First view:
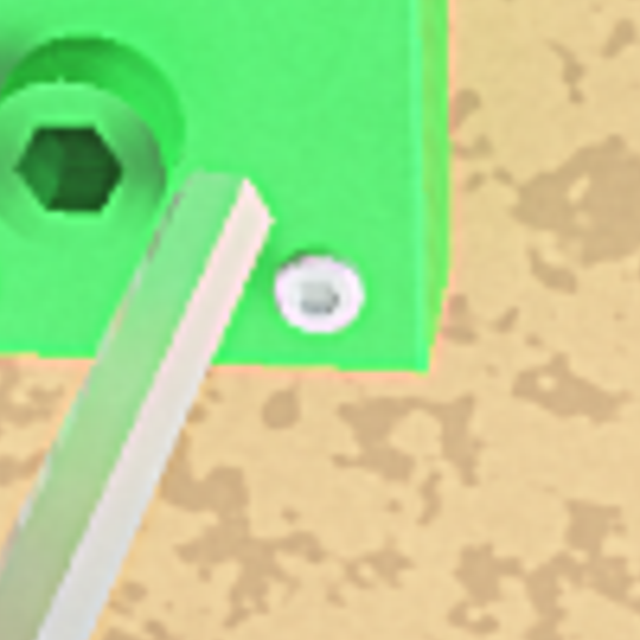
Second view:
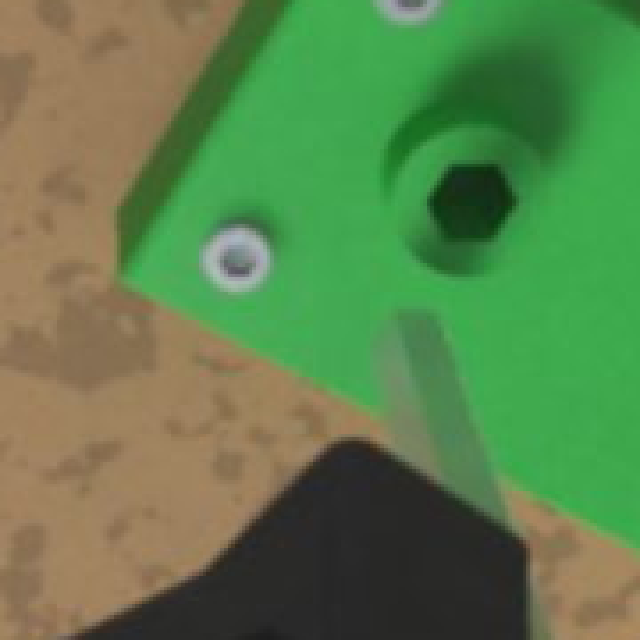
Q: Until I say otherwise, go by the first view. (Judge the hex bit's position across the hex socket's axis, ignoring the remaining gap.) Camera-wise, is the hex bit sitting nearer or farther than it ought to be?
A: nearer

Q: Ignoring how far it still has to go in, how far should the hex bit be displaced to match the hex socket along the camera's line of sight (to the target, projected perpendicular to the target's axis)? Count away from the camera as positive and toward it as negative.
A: +4 mm

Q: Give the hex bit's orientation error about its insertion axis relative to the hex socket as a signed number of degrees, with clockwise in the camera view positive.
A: 5°

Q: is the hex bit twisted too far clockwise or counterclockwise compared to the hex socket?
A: clockwise

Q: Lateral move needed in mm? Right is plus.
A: -8 mm

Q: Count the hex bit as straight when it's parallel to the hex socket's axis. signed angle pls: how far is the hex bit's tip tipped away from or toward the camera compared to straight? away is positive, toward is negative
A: -8°

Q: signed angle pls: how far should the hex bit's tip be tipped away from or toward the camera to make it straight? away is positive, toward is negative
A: +8°

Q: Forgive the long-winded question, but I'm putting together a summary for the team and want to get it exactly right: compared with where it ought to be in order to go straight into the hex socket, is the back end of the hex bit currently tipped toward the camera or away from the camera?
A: Away

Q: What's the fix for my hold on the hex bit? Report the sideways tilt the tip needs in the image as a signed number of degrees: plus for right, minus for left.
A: -3°

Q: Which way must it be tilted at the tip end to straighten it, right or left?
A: left
